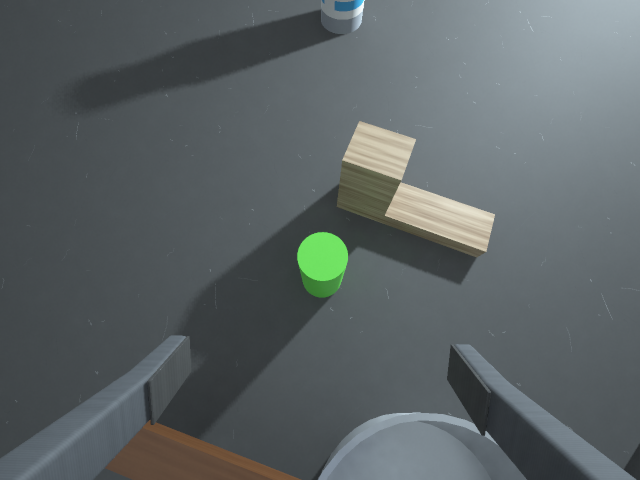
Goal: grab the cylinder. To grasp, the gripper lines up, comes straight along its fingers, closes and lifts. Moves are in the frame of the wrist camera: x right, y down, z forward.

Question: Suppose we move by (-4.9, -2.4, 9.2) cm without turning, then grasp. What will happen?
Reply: A finger hits the cylinder on the way in.

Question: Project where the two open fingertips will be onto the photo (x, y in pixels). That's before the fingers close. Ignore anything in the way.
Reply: (174, 273) and (326, 278)

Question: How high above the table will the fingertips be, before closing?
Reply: 1.6 cm

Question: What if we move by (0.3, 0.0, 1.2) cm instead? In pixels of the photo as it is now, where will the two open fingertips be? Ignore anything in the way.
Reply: (208, 344) and (445, 351)

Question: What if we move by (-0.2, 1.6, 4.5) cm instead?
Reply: (219, 353) and (412, 359)

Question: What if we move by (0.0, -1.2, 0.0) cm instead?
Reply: (190, 324) and (448, 332)

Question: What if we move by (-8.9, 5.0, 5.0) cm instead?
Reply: (72, 408) and (259, 414)
